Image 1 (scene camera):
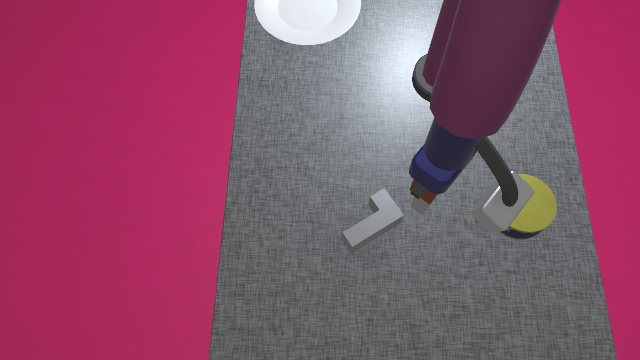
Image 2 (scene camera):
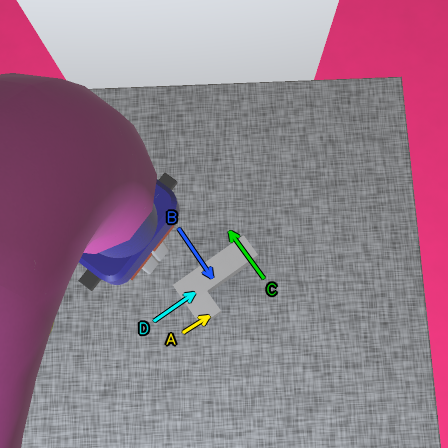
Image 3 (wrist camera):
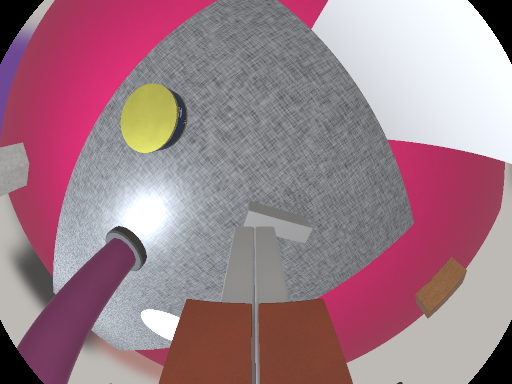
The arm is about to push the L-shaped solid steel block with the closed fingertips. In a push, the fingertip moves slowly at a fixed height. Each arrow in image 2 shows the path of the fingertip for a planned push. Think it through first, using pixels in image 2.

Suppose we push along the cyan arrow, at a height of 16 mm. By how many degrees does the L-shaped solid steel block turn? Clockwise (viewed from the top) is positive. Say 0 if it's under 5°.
Center of mass: (213, 279)
Path: (154, 320) to (193, 293)
The line of the push goes through the center of mass.
That leaves almost no lever to turn it.
Answer: 0
